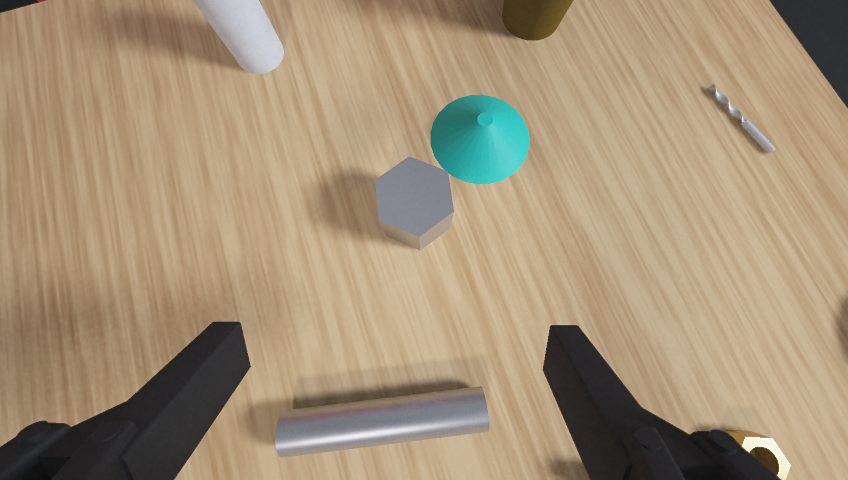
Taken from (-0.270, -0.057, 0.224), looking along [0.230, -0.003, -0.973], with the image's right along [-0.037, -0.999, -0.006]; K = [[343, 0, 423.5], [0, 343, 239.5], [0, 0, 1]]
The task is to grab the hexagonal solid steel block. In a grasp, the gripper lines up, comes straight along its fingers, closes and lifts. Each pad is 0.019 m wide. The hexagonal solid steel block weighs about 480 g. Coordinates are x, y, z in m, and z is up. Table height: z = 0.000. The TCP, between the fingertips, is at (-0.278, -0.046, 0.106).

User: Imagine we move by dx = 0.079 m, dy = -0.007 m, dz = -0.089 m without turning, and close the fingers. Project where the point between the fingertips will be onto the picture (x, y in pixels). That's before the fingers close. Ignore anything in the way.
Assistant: (416, 206)

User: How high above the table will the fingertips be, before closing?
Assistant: 0.018 m

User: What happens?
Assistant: It's held firmly, and lifts cleanly.

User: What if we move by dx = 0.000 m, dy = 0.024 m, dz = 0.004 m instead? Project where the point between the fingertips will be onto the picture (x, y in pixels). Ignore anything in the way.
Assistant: (317, 351)
